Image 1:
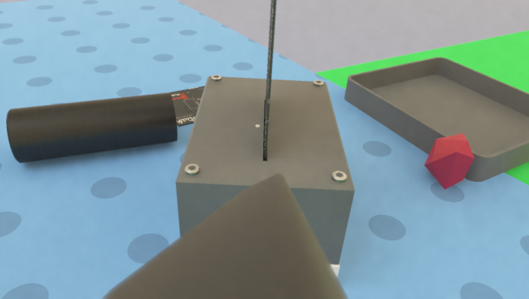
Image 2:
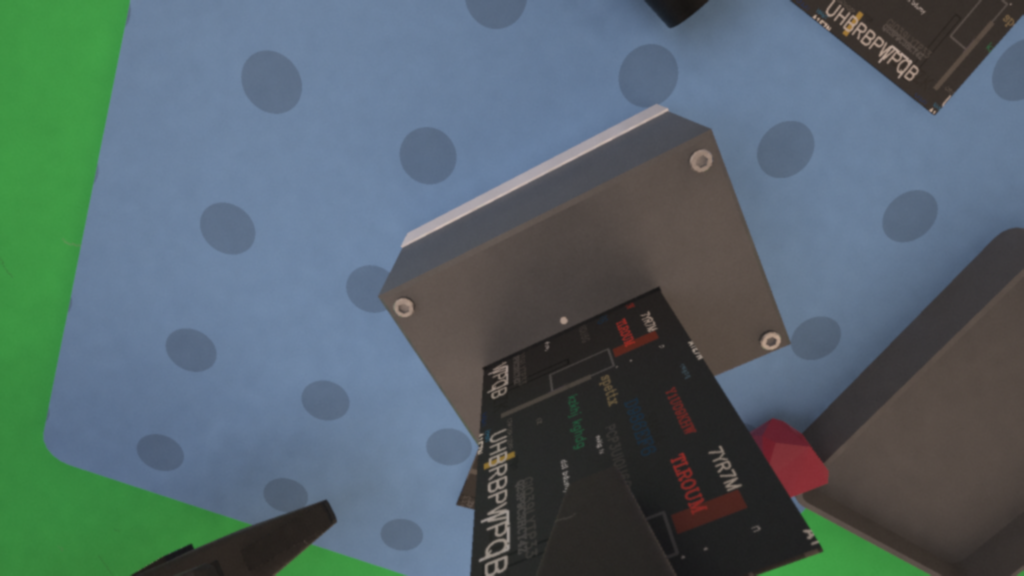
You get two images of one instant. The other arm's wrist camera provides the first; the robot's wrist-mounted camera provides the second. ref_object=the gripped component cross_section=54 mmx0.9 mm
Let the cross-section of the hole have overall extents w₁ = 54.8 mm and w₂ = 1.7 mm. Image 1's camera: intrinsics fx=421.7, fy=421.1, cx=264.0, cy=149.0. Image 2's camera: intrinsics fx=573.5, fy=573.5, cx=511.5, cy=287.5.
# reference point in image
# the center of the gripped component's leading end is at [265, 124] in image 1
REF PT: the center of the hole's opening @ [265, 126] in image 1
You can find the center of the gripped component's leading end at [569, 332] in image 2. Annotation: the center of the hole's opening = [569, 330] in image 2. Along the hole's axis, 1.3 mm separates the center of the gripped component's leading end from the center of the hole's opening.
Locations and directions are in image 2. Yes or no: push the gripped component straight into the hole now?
Yes. It's lined up and straight, so guide it straight in.
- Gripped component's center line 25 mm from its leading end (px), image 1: [268, 73]
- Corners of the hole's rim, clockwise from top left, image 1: [264, 100], [267, 100], [267, 160], [262, 160]
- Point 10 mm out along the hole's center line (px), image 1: [266, 107]
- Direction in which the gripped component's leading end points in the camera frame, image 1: [-0.05, 0.83, 0.55]
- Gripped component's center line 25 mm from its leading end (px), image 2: [580, 381]
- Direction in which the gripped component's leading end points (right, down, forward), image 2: [-0.01, -0.39, 0.92]
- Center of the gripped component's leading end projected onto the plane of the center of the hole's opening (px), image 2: [569, 330]
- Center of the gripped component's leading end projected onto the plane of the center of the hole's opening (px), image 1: [265, 126]
